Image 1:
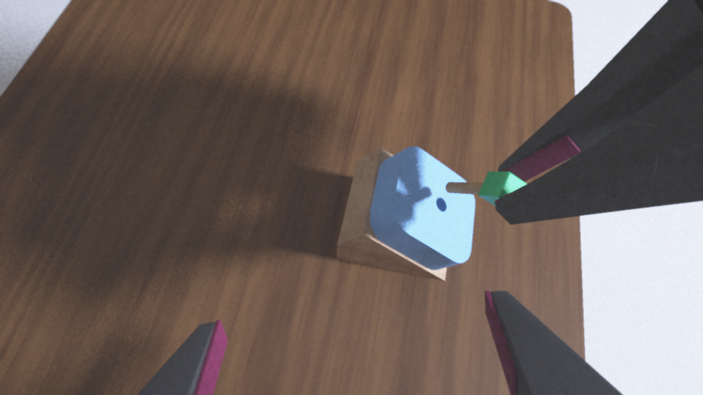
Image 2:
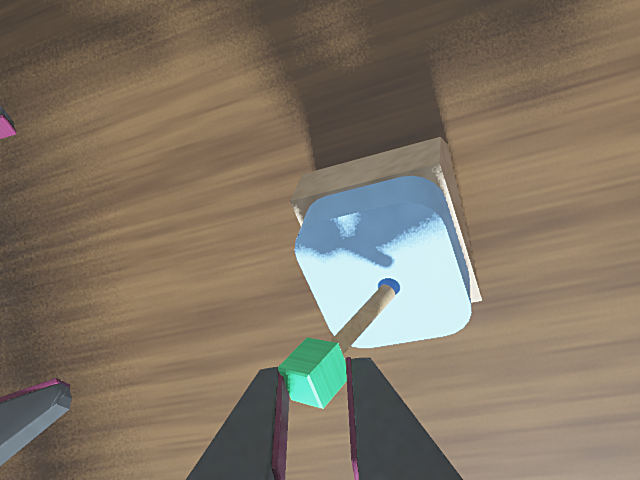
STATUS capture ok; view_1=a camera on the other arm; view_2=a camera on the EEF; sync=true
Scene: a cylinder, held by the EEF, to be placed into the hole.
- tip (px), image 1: (449, 187)
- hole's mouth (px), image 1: (441, 204)
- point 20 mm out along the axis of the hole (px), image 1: (476, 190)
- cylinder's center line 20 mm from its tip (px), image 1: (478, 188)
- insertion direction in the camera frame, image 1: [-0.62, 0.31, 0.72]
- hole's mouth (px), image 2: (388, 287)
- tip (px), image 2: (388, 291)
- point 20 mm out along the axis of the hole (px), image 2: (382, 332)
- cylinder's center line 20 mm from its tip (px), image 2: (347, 335)
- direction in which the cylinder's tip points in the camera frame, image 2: [0.59, -0.51, 0.63]
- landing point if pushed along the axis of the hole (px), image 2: (391, 270)
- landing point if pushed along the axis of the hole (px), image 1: (433, 194)
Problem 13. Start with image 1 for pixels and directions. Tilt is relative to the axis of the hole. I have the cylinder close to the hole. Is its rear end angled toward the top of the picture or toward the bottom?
Bottom
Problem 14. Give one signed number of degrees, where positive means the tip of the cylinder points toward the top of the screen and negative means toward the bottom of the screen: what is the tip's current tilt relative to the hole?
14.9
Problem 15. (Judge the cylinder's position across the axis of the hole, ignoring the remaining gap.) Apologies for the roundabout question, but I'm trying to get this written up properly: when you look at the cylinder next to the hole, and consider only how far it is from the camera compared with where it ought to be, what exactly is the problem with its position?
It's too close to the camera
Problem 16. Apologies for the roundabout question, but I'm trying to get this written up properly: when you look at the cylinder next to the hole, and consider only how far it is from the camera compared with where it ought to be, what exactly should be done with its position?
Move it farther from the camera
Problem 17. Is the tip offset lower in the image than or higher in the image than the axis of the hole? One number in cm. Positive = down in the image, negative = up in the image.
-0.56
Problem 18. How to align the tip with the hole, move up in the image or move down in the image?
down
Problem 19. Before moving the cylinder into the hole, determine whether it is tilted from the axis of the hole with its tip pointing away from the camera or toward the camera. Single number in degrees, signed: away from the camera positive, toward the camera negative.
21.6
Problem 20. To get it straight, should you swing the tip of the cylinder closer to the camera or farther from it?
closer
